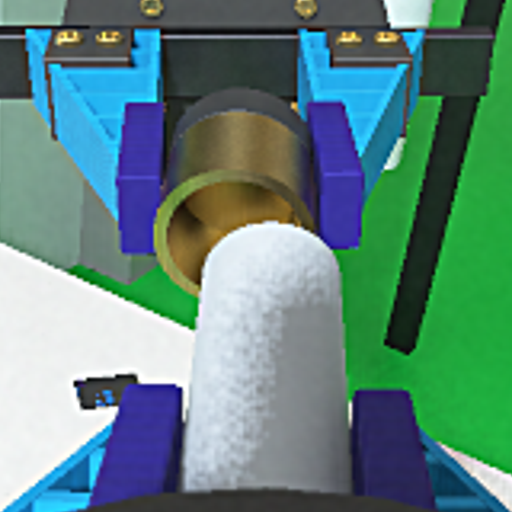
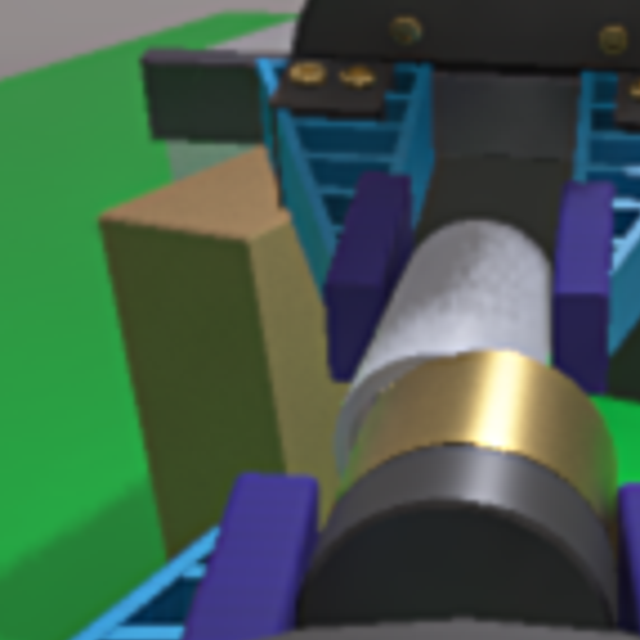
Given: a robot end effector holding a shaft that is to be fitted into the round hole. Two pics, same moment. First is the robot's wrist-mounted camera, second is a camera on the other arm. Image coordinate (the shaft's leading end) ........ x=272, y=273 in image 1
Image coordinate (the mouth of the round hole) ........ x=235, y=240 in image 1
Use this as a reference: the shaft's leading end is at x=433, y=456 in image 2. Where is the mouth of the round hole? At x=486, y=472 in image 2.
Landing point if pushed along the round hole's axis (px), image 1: x=272, y=250
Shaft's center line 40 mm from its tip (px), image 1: x=266, y=462
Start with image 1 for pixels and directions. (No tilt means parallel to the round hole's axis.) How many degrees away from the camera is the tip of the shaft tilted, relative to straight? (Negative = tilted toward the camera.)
-2°
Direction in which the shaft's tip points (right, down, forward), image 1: [-0.05, -0.55, 0.83]
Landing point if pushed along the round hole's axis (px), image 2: x=425, y=486
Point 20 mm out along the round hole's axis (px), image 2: x=501, y=390
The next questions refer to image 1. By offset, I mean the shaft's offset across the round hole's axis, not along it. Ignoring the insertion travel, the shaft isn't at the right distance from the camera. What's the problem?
It's too far from the camera.
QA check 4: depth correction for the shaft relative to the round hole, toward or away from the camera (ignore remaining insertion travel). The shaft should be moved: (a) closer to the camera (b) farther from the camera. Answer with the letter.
a
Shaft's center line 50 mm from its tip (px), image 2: x=477, y=303
